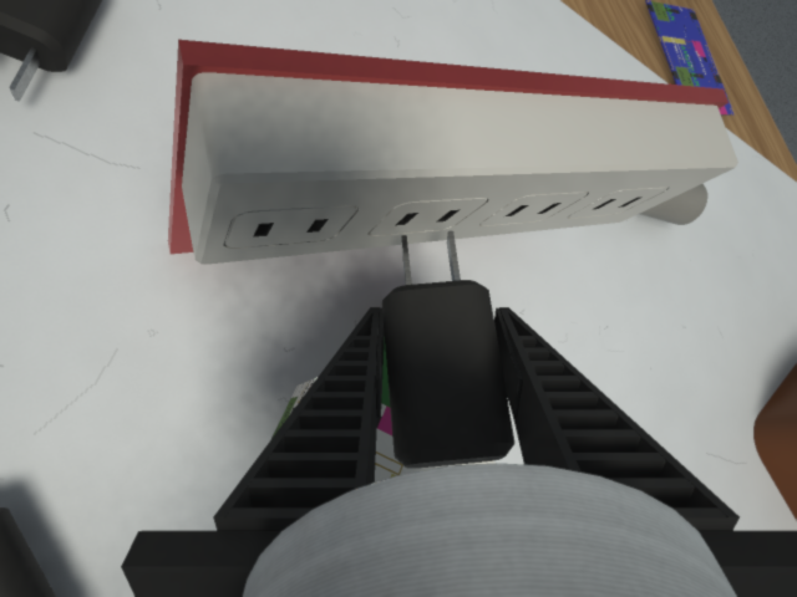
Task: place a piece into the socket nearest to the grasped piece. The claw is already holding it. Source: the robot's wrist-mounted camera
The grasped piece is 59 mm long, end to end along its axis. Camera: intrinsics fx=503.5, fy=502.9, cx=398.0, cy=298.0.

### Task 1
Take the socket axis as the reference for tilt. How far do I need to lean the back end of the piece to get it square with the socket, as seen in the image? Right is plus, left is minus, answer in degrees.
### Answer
7°
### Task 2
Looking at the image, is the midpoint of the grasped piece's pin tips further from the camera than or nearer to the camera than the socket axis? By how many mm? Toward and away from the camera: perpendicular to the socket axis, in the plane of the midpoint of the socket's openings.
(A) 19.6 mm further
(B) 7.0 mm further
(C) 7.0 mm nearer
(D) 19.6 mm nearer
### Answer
B
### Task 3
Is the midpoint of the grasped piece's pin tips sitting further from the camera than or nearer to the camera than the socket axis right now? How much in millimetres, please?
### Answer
Further, 7.0 mm
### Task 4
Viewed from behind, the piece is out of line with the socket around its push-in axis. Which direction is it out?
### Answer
Counterclockwise
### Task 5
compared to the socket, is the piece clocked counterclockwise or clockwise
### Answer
counterclockwise
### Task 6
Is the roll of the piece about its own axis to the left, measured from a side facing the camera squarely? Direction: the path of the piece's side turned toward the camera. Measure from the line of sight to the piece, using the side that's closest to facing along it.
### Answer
No
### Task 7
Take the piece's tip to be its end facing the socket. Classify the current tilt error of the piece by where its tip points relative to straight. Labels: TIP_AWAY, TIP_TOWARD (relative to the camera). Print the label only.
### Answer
TIP_AWAY
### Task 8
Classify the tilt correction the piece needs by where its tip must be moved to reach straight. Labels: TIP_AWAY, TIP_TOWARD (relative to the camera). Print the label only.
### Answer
TIP_TOWARD
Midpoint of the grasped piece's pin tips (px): x=426, y=237
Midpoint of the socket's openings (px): x=427, y=217
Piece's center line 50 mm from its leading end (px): x=449, y=421
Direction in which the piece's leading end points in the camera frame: [-0.09, -0.92, 0.38]
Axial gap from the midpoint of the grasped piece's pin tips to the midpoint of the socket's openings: 3.4 mm
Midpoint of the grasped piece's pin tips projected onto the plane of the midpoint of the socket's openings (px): x=423, y=226
